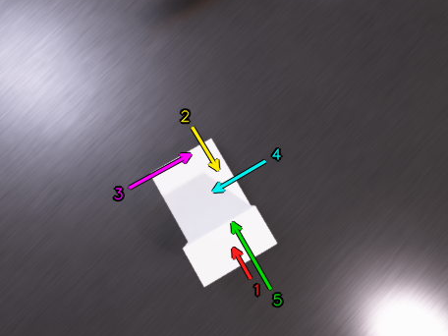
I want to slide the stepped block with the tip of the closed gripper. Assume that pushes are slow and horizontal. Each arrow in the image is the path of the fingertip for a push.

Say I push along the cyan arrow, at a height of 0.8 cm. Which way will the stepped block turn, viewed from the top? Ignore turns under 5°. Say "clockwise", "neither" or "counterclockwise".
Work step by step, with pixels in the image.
The push goes from (264, 161) to (214, 190).
In the image, it goes mostly left.
The center of mass is at (218, 222).
The push's line passes above the center of mass.
Pushing left, above the center of mass, turns it counterclockwise.
Answer: counterclockwise
